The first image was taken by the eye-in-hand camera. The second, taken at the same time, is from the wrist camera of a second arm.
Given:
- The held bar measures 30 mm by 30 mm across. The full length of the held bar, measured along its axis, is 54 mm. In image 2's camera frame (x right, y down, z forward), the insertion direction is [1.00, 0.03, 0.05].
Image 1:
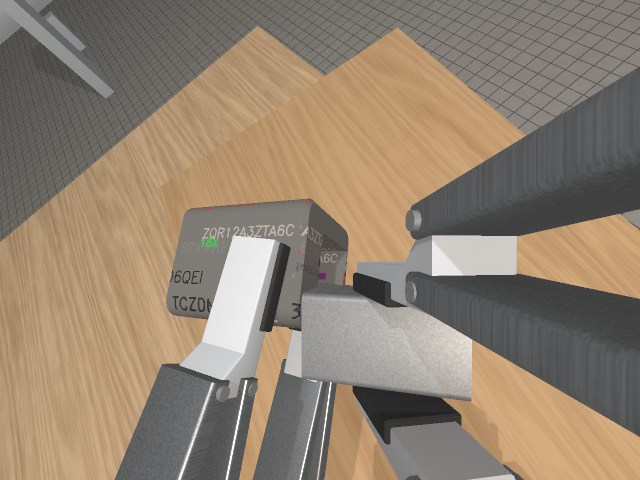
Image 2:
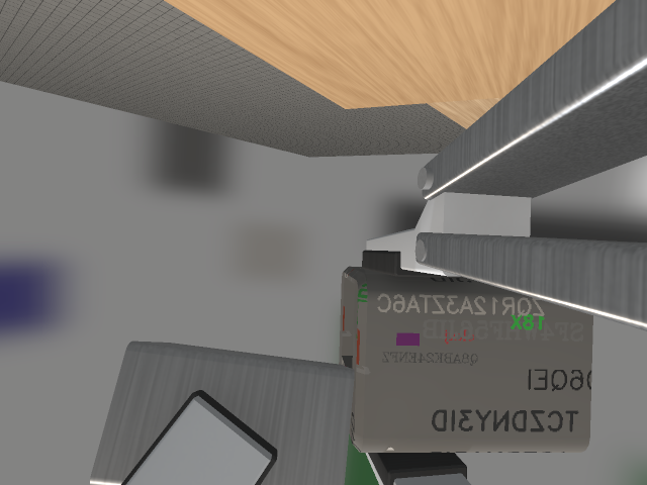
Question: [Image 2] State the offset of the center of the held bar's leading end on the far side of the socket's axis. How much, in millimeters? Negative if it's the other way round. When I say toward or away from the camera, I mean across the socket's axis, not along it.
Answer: -16.4
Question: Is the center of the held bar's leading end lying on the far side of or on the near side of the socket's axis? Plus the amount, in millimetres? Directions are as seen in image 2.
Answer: near side, 16.4 mm
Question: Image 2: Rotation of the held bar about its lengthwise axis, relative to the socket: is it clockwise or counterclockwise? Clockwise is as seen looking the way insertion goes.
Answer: counterclockwise
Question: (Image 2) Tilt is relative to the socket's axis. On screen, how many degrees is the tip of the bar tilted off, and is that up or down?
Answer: 6°, down
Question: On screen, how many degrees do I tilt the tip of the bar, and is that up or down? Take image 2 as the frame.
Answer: 6°, up
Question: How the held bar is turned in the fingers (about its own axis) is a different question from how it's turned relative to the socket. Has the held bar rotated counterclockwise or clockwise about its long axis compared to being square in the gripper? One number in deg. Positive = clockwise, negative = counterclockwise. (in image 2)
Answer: 0
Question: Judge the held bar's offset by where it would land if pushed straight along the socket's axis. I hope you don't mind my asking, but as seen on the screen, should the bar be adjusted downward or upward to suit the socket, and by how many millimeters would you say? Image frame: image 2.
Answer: Upward, 28.6 mm
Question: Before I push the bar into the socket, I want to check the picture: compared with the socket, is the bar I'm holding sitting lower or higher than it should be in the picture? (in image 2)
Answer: lower
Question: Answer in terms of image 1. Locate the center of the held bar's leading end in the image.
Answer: (315, 327)
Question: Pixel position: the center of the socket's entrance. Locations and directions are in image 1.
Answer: (333, 274)
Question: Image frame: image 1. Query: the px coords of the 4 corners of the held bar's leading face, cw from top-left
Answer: (301, 293), (327, 283), (327, 354), (301, 380)
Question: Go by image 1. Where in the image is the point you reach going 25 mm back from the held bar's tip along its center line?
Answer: (381, 332)
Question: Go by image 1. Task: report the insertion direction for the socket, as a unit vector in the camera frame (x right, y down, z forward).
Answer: [-0.91, 0.02, 0.41]
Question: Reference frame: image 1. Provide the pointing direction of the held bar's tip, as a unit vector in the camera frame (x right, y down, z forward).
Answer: [-0.95, -0.01, 0.31]
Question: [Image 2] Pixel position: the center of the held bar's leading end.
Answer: (340, 425)
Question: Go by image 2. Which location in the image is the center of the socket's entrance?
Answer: (347, 324)
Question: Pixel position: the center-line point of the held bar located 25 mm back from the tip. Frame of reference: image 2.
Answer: (247, 413)
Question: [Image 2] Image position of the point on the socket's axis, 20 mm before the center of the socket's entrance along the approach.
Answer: (288, 323)
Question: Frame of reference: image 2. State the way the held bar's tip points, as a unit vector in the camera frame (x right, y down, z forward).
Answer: [0.99, 0.14, 0.05]
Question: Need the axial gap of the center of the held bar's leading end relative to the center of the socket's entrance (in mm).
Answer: 4.0 mm
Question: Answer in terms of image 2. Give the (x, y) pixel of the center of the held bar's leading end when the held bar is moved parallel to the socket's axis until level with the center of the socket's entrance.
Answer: (355, 425)
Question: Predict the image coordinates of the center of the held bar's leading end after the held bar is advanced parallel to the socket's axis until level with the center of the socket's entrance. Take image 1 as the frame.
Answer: (306, 326)
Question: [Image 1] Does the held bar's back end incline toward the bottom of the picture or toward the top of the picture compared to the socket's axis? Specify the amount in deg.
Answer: 0°
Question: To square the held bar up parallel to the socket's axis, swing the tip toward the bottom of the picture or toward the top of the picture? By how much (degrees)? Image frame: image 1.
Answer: 0°
